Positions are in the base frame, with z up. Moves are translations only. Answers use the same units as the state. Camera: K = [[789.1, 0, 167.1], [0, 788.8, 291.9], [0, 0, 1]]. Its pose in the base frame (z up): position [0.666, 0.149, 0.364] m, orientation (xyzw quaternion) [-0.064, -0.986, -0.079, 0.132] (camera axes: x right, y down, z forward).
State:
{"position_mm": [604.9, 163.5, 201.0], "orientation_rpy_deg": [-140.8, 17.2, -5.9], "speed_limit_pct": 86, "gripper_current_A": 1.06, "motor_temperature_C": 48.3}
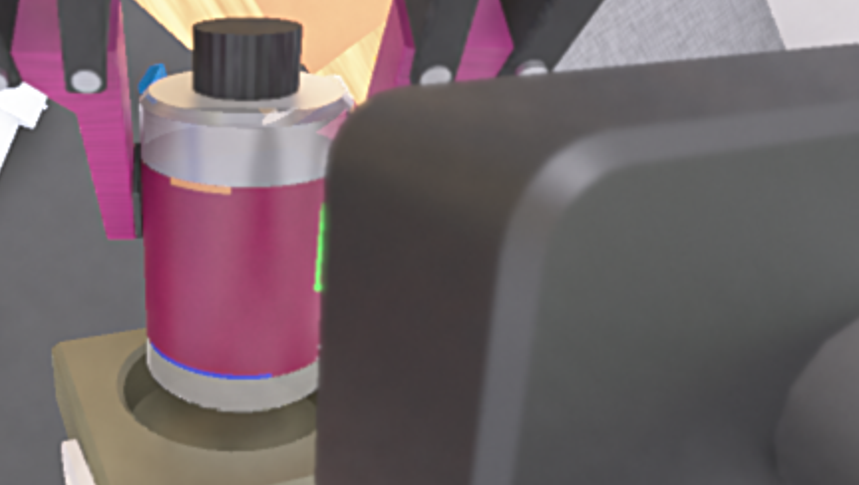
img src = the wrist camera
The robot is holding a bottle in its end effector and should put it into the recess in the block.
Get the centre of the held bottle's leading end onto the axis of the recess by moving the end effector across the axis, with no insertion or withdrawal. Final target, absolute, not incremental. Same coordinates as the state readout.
[607.7, 164.1, 203.0]
